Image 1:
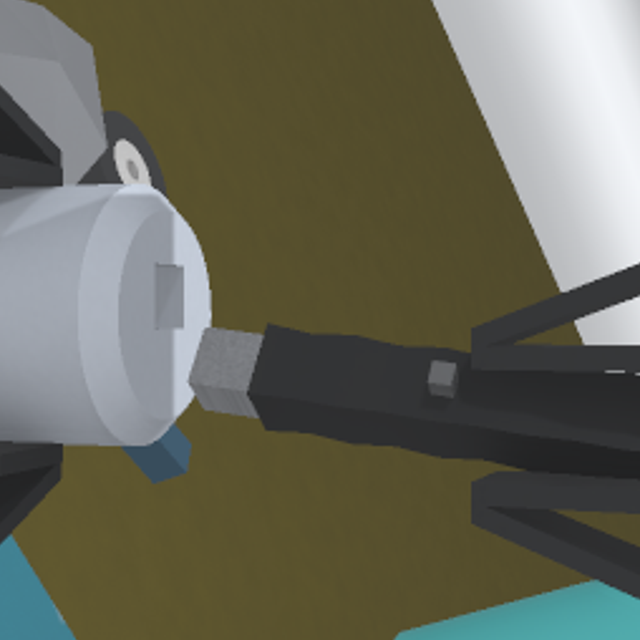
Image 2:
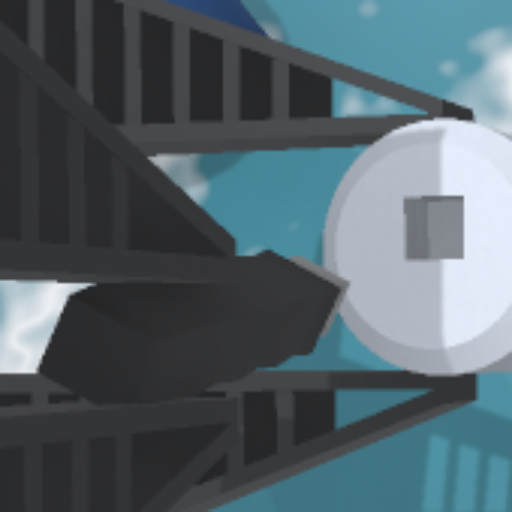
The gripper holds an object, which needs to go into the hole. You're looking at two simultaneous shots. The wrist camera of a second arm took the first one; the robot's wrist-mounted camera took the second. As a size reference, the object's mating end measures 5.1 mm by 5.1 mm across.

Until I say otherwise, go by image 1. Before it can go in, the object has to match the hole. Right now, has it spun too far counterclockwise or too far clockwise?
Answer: clockwise
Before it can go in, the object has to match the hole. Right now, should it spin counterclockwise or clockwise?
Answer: counterclockwise
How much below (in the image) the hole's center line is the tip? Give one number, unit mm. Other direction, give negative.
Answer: 6.0
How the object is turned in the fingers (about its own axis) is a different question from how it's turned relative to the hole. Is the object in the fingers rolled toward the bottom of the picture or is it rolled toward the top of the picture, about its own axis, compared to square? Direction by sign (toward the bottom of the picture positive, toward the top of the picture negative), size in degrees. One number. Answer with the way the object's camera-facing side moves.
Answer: -29
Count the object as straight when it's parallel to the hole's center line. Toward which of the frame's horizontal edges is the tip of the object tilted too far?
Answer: Toward the top edge
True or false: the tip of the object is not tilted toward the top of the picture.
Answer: False
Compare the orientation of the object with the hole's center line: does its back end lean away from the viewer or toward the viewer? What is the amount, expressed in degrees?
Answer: away, 4°
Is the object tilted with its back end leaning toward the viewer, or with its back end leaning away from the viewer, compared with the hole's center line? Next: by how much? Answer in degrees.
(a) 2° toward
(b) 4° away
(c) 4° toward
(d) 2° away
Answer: b
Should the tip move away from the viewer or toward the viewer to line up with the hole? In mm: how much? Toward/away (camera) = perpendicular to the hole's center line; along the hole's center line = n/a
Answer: away, 8.2 mm
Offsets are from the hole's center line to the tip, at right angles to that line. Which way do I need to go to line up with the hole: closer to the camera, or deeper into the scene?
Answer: Deeper into the scene.
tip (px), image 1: (203, 368)
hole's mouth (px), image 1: (169, 296)
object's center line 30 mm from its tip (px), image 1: (568, 421)
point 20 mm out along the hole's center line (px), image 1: (385, 296)
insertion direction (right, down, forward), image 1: [-0.95, 0.00, 0.31]
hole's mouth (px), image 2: (434, 227)
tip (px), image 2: (314, 294)
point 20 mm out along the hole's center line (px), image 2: (335, 213)
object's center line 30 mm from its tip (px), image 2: (153, 340)
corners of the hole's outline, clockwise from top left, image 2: (404, 197), (463, 195), (464, 259), (404, 260)
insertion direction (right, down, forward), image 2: [0.25, 0.00, 0.97]
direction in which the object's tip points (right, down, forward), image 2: [0.17, -0.12, 0.98]
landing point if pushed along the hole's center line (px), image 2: (349, 296)
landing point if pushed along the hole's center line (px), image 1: (125, 367)
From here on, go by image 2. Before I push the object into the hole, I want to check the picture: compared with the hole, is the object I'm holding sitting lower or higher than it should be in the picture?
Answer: lower
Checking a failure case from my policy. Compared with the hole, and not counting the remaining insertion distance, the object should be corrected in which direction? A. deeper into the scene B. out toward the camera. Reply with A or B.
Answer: B
